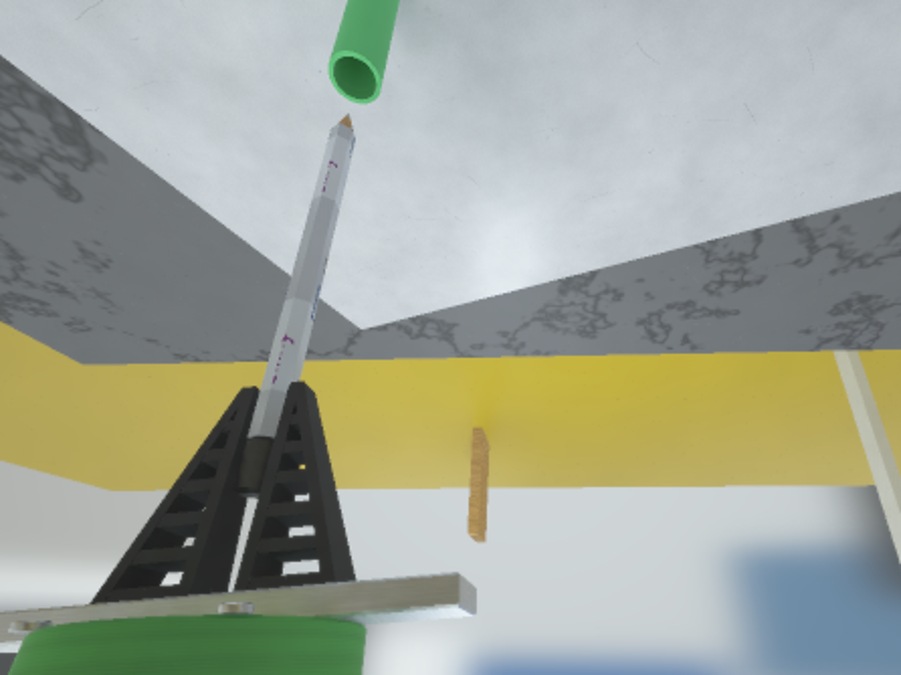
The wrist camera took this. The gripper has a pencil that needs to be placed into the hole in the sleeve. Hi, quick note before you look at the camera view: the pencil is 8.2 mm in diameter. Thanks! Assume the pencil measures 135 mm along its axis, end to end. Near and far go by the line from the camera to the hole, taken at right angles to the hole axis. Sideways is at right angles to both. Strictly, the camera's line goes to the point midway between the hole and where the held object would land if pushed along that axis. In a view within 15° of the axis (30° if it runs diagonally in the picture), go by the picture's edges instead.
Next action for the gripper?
It's lined up and straight, so guide it straight in.
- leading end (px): (348, 114)
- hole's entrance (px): (355, 78)
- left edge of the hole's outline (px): (333, 67)
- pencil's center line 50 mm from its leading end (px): (322, 220)
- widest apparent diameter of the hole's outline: 50 px
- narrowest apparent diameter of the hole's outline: 36 px
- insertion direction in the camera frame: [0.00, -0.91, 0.42]
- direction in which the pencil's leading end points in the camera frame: [0.00, -0.91, 0.42]
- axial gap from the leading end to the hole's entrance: 19 mm
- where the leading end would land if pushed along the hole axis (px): (356, 82)
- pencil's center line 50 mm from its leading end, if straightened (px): (322, 220)
